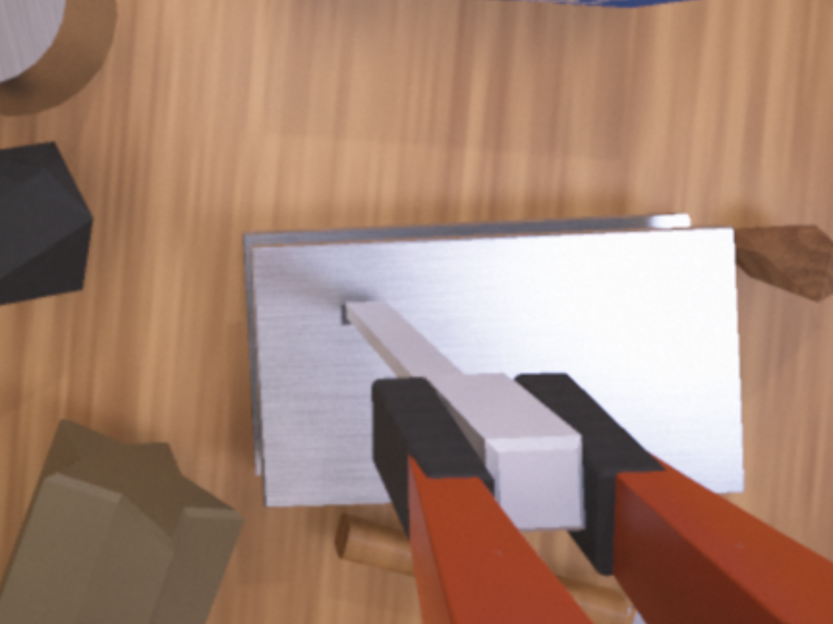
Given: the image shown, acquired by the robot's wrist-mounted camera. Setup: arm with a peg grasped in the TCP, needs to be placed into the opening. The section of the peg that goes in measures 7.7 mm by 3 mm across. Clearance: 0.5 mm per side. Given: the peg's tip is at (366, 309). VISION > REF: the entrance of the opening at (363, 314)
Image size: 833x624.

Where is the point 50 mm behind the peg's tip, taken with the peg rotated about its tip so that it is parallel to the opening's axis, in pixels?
(459, 413)
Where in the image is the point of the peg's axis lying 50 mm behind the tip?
(466, 413)
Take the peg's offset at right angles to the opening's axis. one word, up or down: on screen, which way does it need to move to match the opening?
down
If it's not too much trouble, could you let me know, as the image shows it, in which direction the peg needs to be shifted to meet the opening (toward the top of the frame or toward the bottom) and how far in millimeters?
Toward the bottom of the frame, 1.6 mm
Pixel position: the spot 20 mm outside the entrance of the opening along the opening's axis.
(391, 347)
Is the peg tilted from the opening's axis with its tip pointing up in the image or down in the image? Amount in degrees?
0.0°
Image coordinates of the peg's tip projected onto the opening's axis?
(366, 317)
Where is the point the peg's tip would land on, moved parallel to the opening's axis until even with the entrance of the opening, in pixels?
(363, 306)
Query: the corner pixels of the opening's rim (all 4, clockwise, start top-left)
(340, 304), (384, 303), (385, 323), (341, 325)
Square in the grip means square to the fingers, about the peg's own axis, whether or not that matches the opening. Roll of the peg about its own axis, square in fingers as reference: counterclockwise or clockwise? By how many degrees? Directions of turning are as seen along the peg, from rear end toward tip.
0.0°
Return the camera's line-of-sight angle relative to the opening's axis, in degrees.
21.0°
